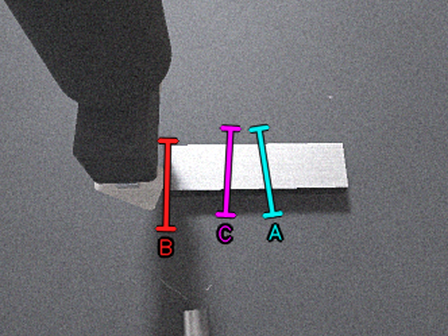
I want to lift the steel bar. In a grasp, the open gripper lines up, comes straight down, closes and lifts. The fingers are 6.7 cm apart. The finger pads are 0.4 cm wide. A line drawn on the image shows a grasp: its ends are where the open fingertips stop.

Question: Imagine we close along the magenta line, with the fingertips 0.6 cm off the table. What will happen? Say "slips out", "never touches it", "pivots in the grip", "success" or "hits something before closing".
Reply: success
